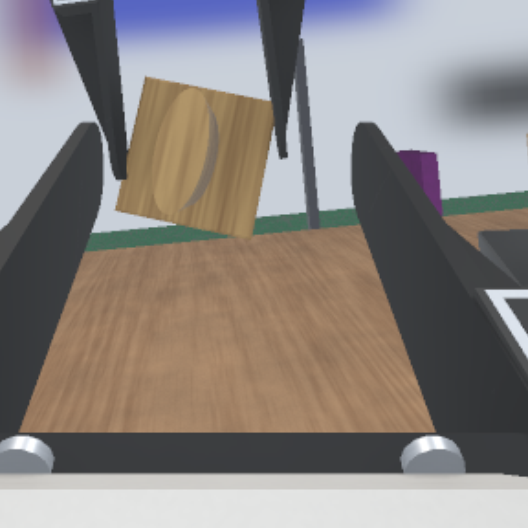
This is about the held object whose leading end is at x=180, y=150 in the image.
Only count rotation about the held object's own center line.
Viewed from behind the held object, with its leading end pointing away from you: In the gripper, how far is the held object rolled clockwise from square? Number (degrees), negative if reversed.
-19

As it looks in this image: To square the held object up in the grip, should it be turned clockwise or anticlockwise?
Anticlockwise
